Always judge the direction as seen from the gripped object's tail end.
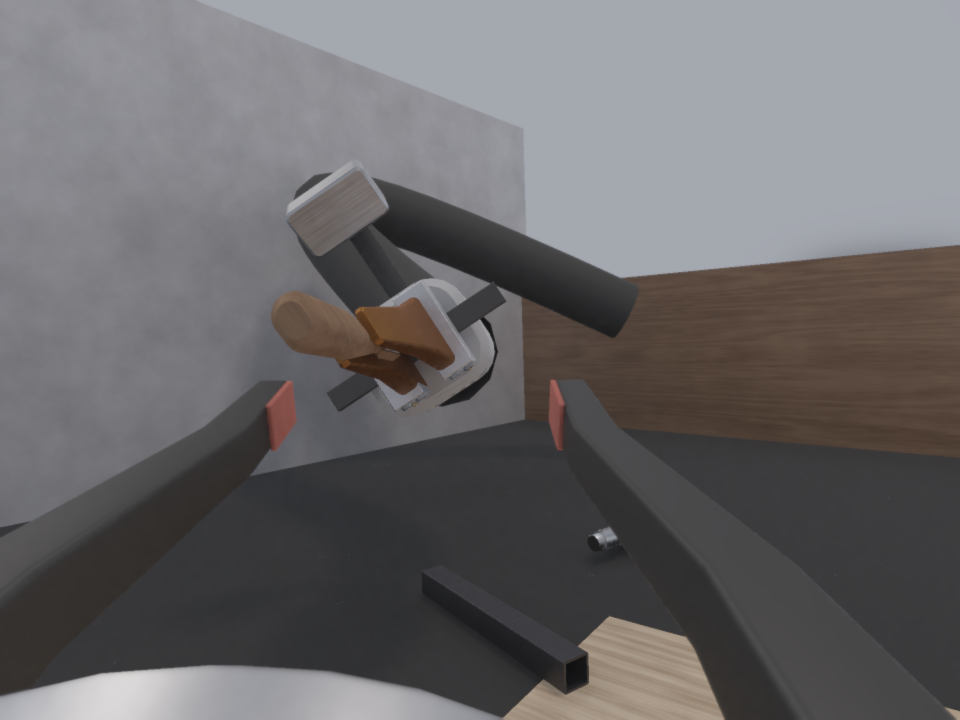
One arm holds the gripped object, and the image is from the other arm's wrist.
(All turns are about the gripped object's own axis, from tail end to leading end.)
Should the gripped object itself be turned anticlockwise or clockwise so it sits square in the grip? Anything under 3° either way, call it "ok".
anticlockwise
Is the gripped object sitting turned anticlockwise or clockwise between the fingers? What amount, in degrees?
clockwise, 6°
